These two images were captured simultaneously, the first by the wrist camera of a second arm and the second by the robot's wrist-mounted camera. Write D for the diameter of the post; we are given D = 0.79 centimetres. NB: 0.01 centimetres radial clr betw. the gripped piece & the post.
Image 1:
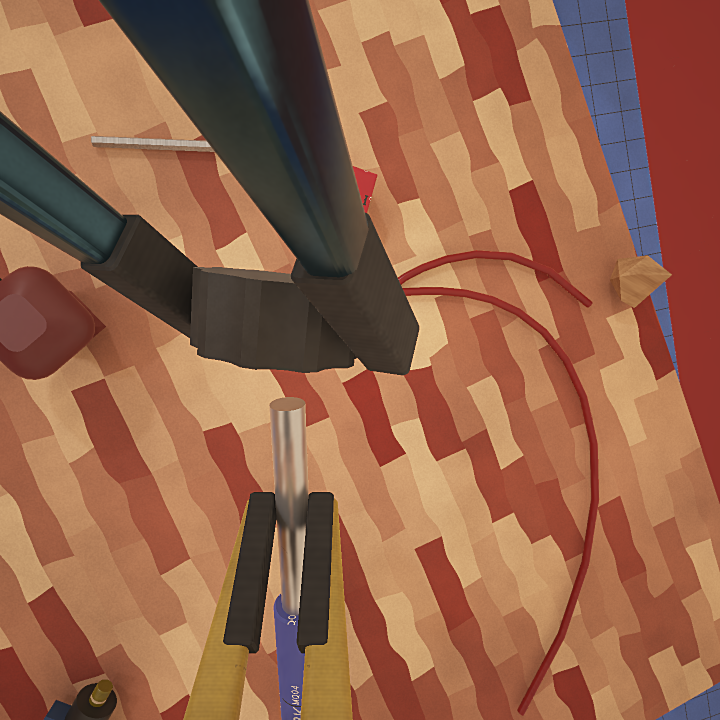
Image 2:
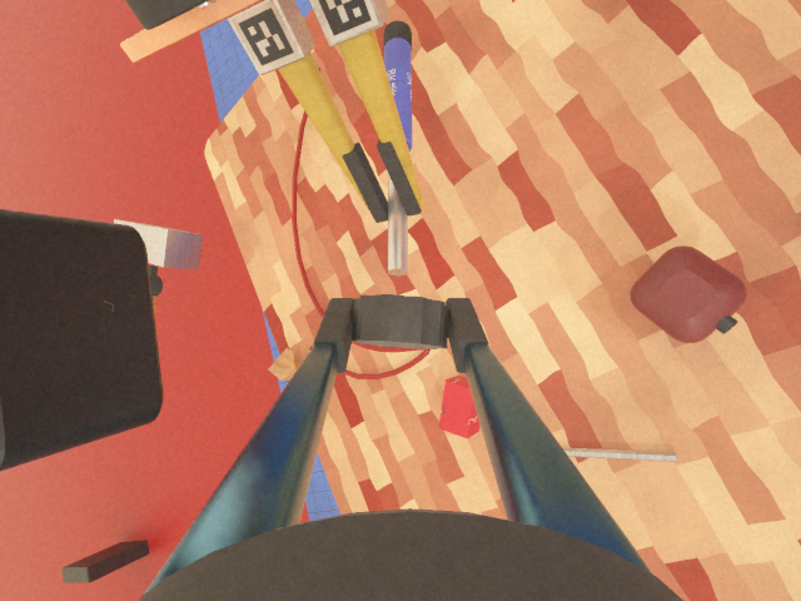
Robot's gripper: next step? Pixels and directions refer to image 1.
Swing the gripped piece's rear end 8° left and 3° closer to the camera, pivoting on its leading end. Shift the gripped piece 2 mm right. Then slide it straight on.
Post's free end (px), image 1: (287, 403)
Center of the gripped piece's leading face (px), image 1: (277, 350)
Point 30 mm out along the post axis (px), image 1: (280, 265)
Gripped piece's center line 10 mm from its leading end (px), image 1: (281, 303)
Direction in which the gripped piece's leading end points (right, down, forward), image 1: [-0.12, 0.97, 0.21]
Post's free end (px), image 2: (398, 272)
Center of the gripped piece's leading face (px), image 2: (401, 303)
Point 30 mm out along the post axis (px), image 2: (398, 351)
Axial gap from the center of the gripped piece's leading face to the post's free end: 12 mm
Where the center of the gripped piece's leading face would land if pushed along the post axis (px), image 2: (401, 271)
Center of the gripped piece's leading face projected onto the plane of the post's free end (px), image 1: (280, 403)

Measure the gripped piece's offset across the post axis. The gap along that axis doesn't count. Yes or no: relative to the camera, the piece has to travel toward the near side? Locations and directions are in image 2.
No

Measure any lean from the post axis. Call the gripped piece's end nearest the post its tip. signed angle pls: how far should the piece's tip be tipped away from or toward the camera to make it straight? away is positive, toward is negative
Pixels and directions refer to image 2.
+7°
